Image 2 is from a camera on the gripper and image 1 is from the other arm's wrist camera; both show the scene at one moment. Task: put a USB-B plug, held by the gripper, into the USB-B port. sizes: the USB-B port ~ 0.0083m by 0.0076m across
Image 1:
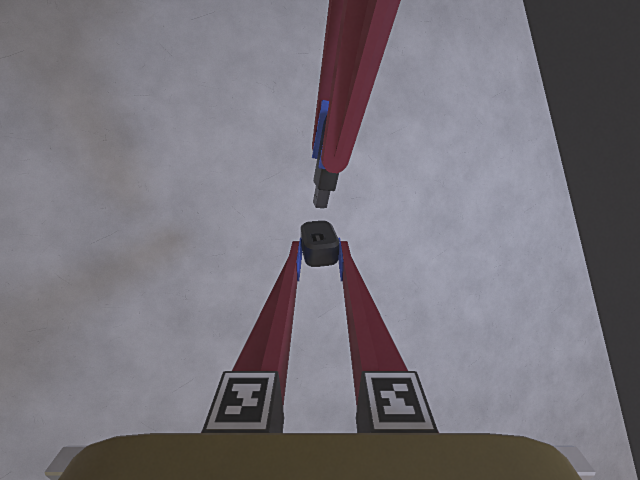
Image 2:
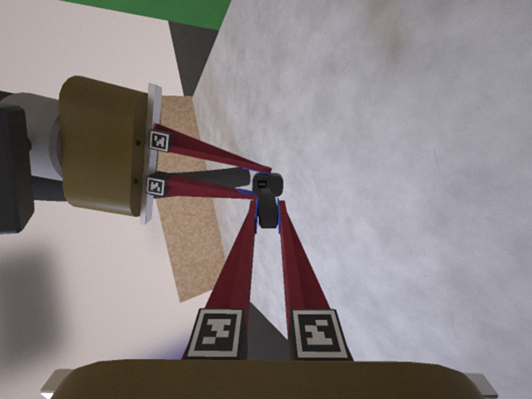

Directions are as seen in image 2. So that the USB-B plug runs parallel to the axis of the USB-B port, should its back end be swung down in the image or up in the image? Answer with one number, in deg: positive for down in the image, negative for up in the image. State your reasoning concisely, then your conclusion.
Tip at (265, 191)
50 mm back along its center line: (268, 223)
If it were straight, that would be at (265, 212)
The difference has a component of 11.9 px down in the image
At about 1.31 px/mm, that's 11.9 / 1.31 = 9.1 mm
Its back end leans asin(9.1 / 50) = 10° that way, so its tip points up in the image
Final answer: -10
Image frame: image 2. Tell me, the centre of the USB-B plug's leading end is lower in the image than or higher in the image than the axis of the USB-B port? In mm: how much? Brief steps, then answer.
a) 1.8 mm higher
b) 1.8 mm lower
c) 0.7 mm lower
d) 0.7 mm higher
Tip at (265, 191), USB-B port at (261, 184)
Gap along the axis ≈ 19.9 mm
Pushed straight in, it lands at (265, 186)
Its miss has a component of 1.7 px down in the image
Scale that way ≈ 0.96 px/mm
Offset = 1.7 / 0.96 = 1.8 mm
Final answer: b
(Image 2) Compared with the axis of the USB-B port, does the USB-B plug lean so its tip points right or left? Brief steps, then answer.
Tip at (265, 191)
50 mm back along its center line: (268, 223)
If it were straight, that would be at (265, 212)
The difference has a component of 3.7 px right
At about 1.43 px/mm, that's 3.7 / 1.43 = 2.6 mm
Its back end leans asin(2.6 / 50) = 3° that way, so its tip points left
Final answer: left
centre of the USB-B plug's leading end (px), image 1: (319, 205)
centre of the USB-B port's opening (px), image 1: (318, 237)
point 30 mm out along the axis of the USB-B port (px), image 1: (318, 192)
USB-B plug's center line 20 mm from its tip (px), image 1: (326, 172)
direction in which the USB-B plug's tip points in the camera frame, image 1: [-0.18, 0.86, 0.48]
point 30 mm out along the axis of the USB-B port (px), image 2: (261, 193)
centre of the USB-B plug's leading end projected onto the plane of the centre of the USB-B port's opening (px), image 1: (319, 233)
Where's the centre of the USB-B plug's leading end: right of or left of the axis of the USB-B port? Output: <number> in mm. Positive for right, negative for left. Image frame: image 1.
+0.8
